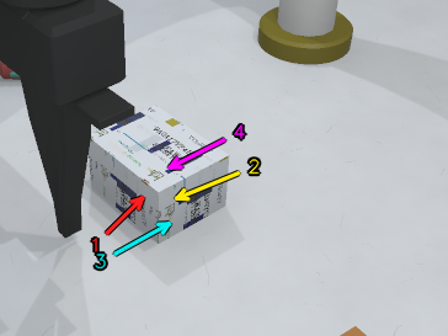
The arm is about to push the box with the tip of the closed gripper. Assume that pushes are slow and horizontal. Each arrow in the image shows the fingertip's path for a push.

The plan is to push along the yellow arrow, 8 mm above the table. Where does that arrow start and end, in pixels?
From (238, 173) to (177, 198)

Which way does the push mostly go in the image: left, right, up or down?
left

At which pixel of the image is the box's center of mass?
(157, 171)

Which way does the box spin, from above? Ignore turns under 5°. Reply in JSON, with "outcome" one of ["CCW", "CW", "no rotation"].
{"outcome": "CW"}
